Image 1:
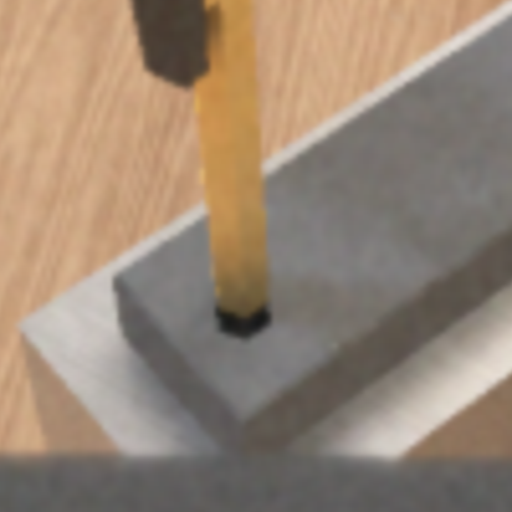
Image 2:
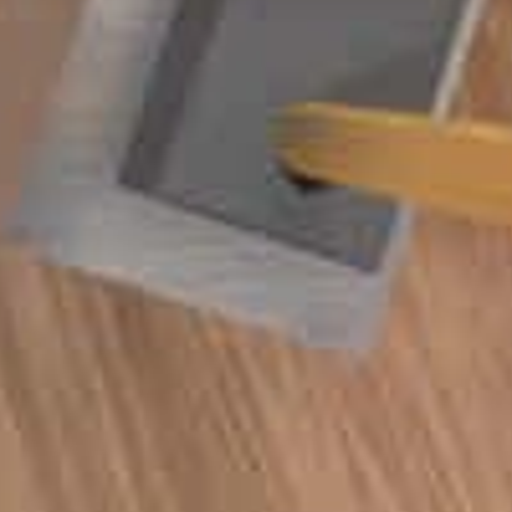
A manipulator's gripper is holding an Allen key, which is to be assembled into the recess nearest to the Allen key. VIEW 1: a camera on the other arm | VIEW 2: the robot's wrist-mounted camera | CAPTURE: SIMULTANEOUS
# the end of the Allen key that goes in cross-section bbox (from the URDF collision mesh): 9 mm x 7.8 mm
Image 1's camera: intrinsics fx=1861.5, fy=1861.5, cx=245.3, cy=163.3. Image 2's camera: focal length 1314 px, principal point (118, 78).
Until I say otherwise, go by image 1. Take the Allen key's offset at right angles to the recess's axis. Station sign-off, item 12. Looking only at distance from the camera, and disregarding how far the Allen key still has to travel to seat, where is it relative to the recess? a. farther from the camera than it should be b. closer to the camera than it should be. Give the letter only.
a

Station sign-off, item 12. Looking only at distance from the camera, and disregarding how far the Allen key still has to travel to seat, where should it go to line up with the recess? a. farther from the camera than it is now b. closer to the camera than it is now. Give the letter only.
b
